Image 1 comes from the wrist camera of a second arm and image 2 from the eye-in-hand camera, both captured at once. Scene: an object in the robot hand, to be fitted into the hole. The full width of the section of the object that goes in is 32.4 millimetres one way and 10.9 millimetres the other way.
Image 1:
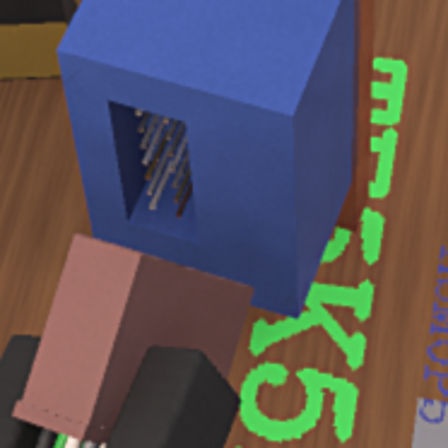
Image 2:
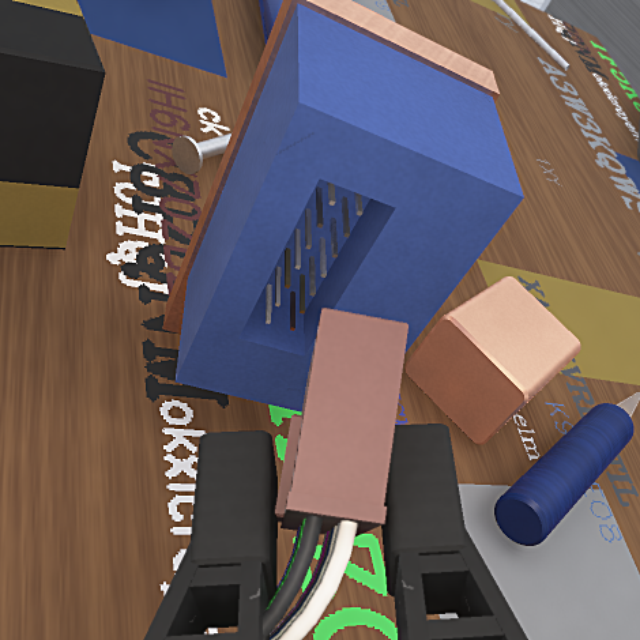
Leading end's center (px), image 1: [168, 261]
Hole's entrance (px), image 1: [155, 175]
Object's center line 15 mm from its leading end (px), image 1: [136, 366]
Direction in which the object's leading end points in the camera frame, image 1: [0.29, -0.95, 0.14]
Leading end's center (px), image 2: [351, 352]
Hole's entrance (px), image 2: [310, 278]
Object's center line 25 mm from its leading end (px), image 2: [324, 525]
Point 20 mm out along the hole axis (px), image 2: [313, 380]
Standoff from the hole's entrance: 11.7 mm
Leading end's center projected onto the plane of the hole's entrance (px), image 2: [347, 296]
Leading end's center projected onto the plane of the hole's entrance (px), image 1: [198, 192]
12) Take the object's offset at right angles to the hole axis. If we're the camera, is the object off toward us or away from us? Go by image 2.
away from us
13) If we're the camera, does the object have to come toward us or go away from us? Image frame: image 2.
toward us
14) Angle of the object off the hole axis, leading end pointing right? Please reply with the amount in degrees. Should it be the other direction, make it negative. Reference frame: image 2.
11
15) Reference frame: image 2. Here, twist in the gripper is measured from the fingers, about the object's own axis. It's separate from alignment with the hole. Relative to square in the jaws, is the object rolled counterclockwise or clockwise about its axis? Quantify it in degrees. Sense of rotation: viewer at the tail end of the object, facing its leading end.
Clockwise, 5 deg
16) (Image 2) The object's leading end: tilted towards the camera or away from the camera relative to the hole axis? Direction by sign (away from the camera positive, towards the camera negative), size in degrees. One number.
-24
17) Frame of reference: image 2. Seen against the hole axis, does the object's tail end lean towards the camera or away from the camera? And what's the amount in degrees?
Away, 24 deg
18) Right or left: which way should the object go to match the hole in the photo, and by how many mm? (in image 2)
Left, 5.4 mm
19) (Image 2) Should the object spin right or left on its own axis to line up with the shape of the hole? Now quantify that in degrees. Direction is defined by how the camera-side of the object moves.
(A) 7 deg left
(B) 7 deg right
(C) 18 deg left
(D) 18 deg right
D
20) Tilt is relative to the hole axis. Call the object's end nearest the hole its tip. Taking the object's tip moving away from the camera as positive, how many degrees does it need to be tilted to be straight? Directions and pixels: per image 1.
26°
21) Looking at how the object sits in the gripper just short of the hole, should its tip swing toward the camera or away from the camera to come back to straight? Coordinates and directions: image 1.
Its tip should swing 26° away from the camera.
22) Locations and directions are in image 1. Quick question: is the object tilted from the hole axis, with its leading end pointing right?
No
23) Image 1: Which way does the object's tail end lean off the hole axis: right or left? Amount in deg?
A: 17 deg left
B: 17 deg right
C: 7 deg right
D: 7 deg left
C
